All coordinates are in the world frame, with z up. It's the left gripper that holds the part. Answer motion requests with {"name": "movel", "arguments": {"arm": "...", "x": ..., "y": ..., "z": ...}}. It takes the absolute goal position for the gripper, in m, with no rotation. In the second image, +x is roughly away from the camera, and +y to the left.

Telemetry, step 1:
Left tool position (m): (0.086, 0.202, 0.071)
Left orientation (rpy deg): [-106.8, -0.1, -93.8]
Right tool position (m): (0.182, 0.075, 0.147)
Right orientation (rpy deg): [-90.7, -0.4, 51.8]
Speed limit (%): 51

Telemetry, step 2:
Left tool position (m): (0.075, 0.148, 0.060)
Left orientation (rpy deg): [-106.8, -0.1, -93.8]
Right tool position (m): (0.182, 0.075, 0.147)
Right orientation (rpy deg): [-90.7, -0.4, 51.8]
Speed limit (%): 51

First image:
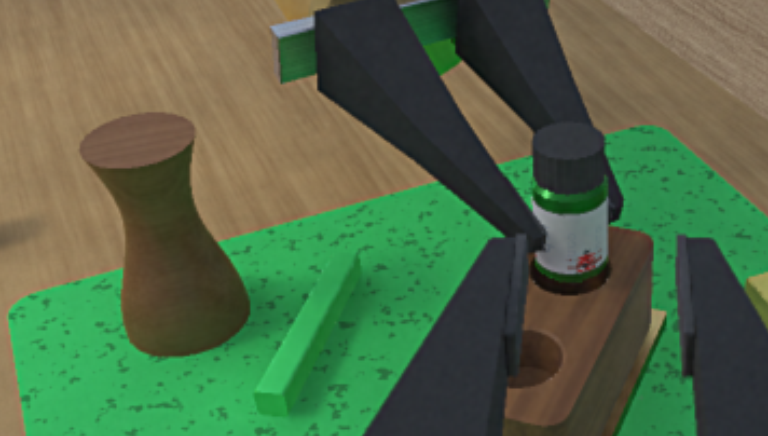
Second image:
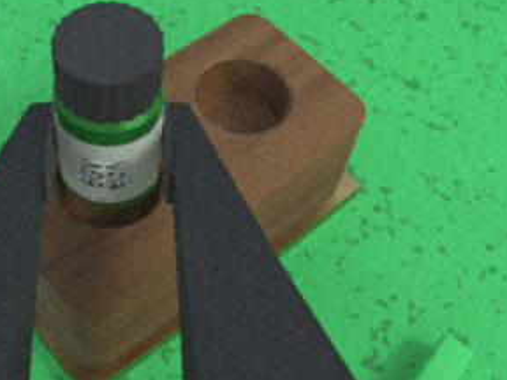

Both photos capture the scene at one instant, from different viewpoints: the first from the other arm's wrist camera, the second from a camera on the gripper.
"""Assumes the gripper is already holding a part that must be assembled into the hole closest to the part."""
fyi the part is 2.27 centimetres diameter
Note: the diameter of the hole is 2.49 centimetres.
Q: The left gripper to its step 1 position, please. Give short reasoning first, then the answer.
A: Now at (0.075, 0.148, 0.060)
Move by (0.011, 0.054, 0.011)
x: 0.075 + 0.011 = 0.086
y: 0.148 + 0.054 = 0.202
z: 0.060 + 0.011 = 0.071
Answer: {"name": "movel", "arguments": {"arm": "left", "x": 0.086, "y": 0.202, "z": 0.071}}

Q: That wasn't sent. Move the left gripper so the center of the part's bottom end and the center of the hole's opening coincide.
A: {"name": "movel", "arguments": {"arm": "left", "x": 0.074, "y": 0.148, "z": 0.058}}
